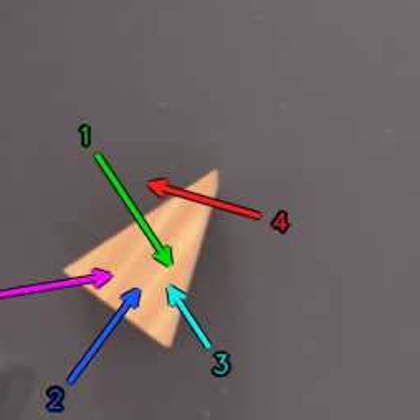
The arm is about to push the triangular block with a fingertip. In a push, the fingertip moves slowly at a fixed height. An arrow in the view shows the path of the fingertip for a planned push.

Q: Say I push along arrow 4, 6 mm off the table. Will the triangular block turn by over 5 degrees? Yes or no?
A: Yes
